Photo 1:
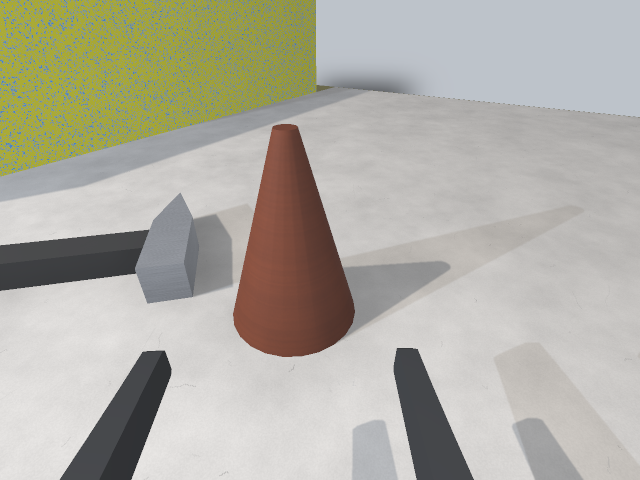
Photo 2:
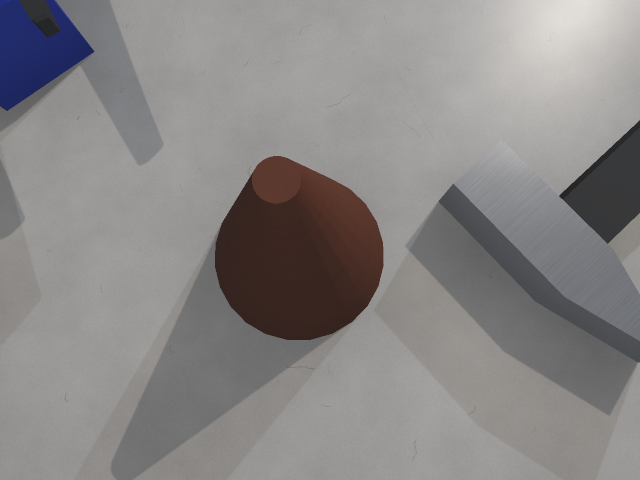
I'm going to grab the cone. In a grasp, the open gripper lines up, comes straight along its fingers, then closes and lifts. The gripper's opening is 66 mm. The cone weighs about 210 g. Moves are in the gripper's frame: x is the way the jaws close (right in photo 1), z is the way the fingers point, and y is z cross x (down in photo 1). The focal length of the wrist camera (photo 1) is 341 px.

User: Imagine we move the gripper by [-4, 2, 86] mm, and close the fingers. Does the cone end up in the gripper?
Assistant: No

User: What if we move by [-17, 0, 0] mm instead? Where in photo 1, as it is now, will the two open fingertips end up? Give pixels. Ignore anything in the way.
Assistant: [108, 360] and [335, 358]

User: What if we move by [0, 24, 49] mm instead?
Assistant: [220, 303] and [366, 302]

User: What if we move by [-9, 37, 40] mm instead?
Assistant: [200, 339] and [347, 338]

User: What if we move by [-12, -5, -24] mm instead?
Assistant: [69, 437] and [364, 433]
